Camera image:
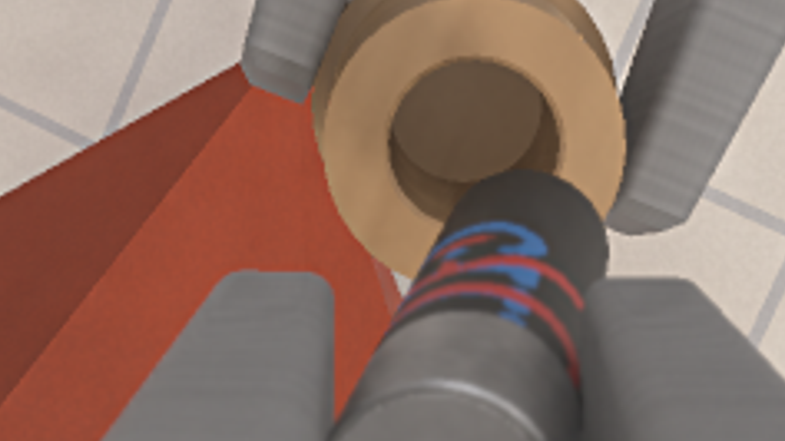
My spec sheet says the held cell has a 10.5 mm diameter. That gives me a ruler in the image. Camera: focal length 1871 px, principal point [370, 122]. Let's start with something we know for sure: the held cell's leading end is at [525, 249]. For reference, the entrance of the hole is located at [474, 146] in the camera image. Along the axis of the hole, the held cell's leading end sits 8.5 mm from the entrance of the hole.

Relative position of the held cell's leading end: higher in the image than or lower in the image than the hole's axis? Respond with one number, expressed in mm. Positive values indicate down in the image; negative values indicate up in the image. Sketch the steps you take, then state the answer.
Leading end at [525, 249], hole at [474, 146]
Gap along the axis ≈ 8.5 mm
Pushed straight in, it lands at [516, 220]
Its miss has a component of 73.7 px down in the image
Scale that way ≈ 14.6 px/mm
Offset = 73.7 / 14.6 = 5.0 mm
Answer: 5.0
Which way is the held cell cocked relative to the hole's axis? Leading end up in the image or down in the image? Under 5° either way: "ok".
ok
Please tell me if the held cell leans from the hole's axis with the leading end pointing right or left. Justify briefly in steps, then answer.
Leading end at [525, 249]
30 mm back along its center line: [474, 399]
If it were straight, that would be at [569, 400]
The difference has a component of 94.5 px left
At about 21.18 px/mm, that's 94.5 / 21.18 = 4.5 mm
Its rear end leans asin(4.5 / 30) = 9° that way, so its leading end points right
Answer: right
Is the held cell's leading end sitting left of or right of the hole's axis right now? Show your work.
Leading end at [525, 249], hole at [474, 146]
Gap along the axis ≈ 8.5 mm
Pushed straight in, it lands at [516, 220]
Its miss has a component of 43.6 px right
Scale that way ≈ 14.89 px/mm
Offset = 43.6 / 14.89 = 2.9 mm
Answer: right
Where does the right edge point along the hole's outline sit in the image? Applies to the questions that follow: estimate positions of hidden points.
[559, 146]
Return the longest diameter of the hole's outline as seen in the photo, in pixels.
172
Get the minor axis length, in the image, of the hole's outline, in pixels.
168
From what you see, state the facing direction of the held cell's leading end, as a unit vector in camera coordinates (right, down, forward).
[0.16, -0.17, 0.97]
